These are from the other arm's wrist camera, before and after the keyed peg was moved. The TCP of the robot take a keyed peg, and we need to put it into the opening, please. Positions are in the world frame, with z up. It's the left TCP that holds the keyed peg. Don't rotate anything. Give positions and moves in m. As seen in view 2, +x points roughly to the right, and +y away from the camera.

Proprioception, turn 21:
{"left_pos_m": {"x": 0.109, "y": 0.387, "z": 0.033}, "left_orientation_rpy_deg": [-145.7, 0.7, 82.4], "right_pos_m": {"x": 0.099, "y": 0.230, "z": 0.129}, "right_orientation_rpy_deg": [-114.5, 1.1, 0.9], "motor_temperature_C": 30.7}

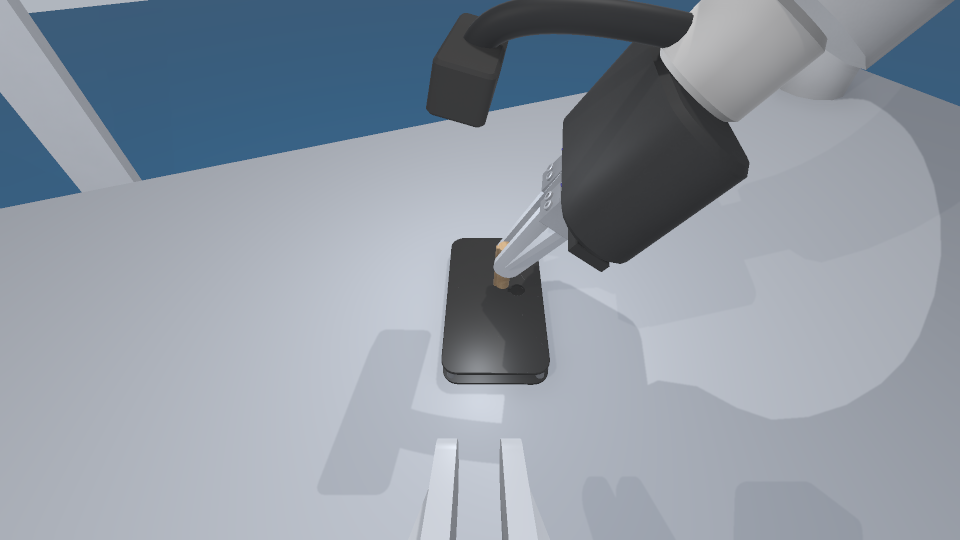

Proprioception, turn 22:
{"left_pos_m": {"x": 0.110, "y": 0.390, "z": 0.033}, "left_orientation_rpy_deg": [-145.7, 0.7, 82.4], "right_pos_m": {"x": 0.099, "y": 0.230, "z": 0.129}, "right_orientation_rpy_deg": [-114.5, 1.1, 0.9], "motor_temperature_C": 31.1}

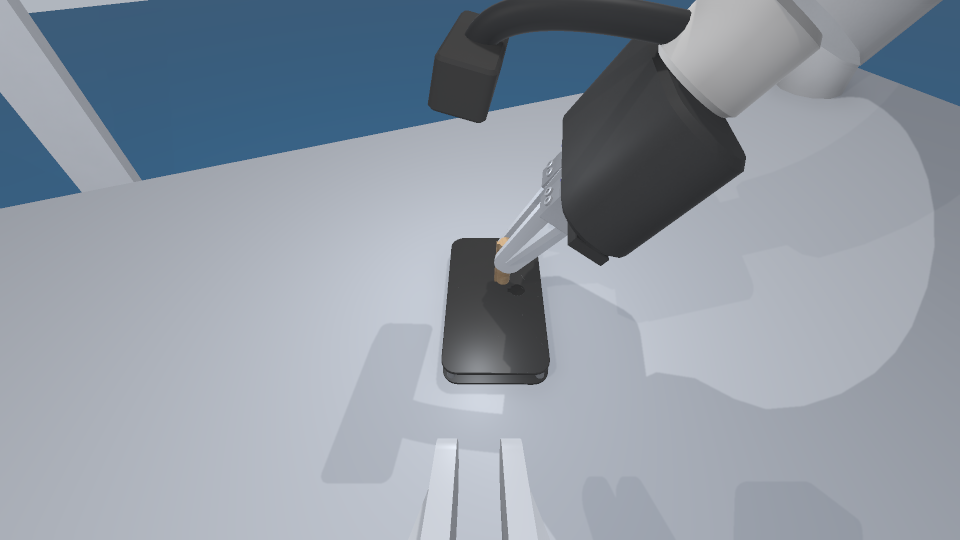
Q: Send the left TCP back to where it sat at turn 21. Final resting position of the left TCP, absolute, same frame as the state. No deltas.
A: {"x": 0.109, "y": 0.387, "z": 0.033}
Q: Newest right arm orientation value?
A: [-114.5, 1.1, 0.9]
